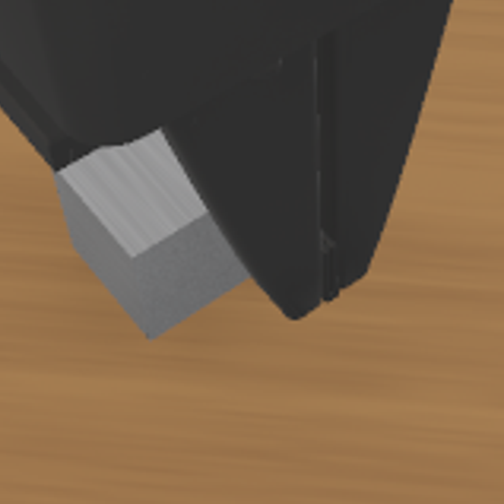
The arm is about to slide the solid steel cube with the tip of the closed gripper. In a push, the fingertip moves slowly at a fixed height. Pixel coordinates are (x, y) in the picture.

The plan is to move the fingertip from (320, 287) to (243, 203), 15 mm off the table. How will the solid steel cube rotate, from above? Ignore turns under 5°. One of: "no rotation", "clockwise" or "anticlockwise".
anticlockwise
